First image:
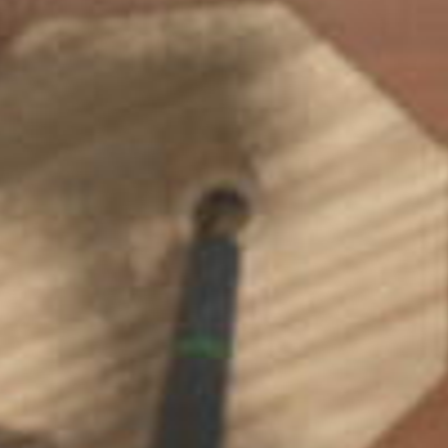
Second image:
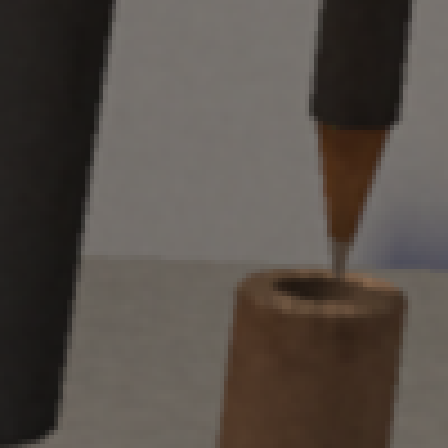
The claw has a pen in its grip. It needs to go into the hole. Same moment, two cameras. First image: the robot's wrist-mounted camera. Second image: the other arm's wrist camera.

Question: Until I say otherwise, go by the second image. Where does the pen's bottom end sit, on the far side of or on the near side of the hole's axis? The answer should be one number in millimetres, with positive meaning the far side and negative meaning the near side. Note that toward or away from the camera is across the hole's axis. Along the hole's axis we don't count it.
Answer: -0.3

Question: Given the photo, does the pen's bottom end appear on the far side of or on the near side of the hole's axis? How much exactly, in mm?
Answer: Near side, 0.3 mm

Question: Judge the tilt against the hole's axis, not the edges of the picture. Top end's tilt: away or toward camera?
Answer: toward

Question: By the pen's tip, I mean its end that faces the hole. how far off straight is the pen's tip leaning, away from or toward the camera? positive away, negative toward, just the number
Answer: +8°

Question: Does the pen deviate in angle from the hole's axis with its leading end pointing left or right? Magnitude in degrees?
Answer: Right, 1°

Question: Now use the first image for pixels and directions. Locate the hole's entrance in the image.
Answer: (220, 214)

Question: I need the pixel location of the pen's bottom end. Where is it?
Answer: (220, 223)

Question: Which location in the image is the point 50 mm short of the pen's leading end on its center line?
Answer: (203, 334)

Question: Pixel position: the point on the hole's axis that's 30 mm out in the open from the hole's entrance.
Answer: (239, 276)

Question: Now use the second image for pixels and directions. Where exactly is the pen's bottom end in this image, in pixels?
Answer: (337, 276)

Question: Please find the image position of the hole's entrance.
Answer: (323, 289)

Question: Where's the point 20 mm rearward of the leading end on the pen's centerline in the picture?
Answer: (358, 80)

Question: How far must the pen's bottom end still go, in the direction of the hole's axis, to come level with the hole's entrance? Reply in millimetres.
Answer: 1.4 mm

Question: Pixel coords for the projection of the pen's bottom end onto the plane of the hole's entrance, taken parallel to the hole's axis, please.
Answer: (335, 290)

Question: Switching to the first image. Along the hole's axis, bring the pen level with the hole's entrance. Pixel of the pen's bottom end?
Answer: (219, 221)
